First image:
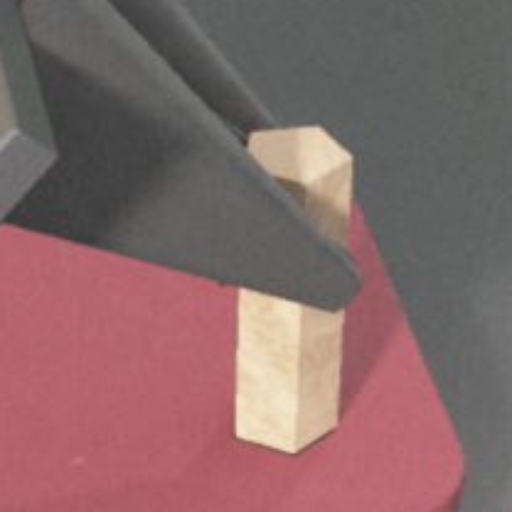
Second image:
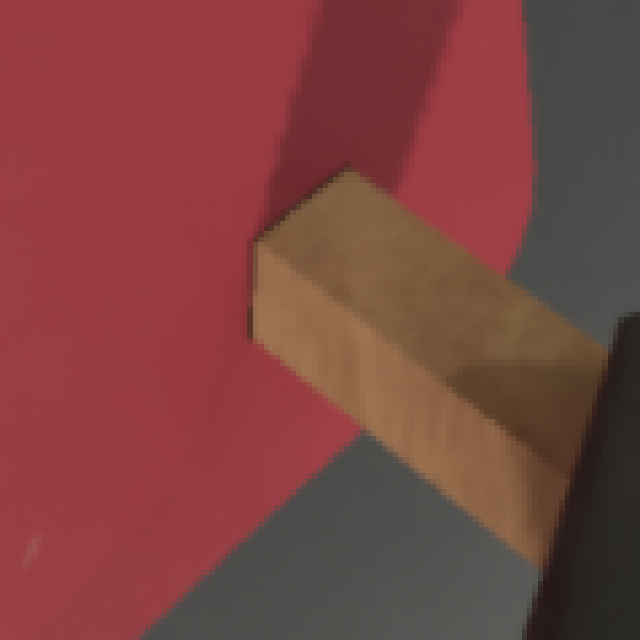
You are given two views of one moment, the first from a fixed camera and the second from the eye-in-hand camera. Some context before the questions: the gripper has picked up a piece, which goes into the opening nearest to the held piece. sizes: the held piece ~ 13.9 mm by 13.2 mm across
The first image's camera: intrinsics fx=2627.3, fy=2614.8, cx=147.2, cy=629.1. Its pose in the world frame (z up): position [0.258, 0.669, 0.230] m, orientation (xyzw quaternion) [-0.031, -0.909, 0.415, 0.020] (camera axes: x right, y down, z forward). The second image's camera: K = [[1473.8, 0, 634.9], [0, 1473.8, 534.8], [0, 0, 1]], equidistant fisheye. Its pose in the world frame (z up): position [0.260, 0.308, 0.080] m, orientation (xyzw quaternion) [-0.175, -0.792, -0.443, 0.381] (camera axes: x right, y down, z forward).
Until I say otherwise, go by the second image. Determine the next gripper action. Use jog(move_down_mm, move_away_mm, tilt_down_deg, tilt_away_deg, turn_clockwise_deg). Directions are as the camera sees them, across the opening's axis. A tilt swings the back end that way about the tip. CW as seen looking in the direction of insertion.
jog(0.1, 0.1, -1, 0, 0)
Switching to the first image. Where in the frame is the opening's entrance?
(282,423)
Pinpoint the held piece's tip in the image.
(282,421)
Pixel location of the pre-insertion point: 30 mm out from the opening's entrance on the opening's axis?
(293,234)
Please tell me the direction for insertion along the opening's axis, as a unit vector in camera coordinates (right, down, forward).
[-0.01, 0.76, 0.66]
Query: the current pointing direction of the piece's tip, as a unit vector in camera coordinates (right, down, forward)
[0.00, 0.75, 0.66]
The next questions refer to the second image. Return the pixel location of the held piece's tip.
(317,258)
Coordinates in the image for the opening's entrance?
(315,257)
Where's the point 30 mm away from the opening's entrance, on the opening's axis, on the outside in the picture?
(632,490)
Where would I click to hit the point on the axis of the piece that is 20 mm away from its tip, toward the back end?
(517,409)
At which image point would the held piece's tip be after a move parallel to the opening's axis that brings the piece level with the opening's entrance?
(315,257)
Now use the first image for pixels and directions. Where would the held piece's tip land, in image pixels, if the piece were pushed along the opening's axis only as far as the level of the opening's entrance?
(282,422)
